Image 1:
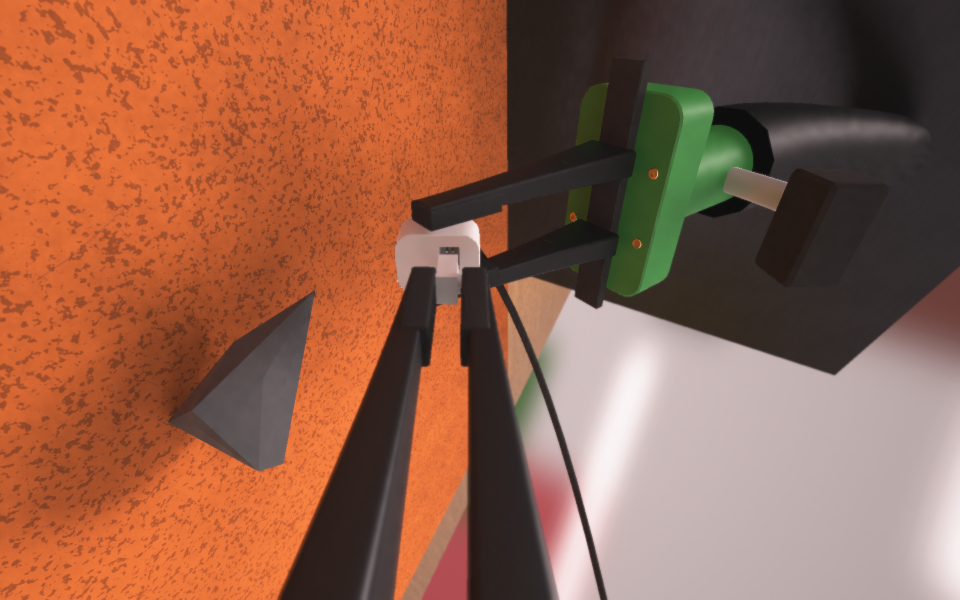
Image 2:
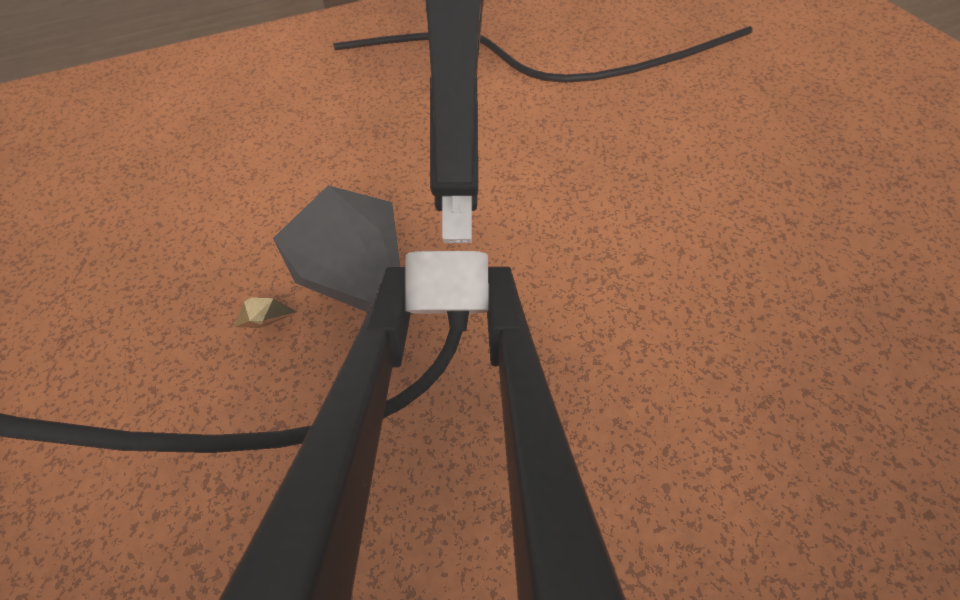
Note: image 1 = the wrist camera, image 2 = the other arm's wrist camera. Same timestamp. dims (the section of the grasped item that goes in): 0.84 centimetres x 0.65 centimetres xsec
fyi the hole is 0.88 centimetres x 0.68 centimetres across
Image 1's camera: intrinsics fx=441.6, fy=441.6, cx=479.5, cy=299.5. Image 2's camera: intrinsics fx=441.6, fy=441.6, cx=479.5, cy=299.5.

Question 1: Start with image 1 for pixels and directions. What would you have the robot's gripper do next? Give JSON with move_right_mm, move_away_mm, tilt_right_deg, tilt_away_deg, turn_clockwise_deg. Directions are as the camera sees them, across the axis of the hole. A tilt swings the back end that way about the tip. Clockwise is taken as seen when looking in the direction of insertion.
{"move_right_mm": 0.1, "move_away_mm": -0.1, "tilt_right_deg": 0, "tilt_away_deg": 0, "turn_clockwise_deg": 0}
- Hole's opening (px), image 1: (449, 258)
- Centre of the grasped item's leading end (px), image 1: (448, 265)
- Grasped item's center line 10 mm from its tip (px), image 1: (447, 280)
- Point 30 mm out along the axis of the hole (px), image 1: (445, 305)
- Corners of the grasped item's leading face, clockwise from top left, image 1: (438, 254), (458, 254), (458, 276), (439, 275)
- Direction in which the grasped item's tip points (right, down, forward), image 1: [-0.02, -0.54, 0.84]
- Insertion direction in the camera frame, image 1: [-0.02, -0.54, 0.84]
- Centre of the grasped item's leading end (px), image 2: (457, 240)
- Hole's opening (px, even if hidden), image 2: (457, 257)
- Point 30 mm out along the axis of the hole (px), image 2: (457, 158)
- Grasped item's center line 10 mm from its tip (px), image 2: (457, 207)
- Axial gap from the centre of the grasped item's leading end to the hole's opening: 4.9 mm
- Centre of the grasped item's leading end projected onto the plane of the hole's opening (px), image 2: (457, 257)
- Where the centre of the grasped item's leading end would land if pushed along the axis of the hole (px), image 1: (449, 258)
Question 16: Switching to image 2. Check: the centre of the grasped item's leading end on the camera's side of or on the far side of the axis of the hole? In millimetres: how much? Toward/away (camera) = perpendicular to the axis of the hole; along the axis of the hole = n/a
0.1 mm to the far side
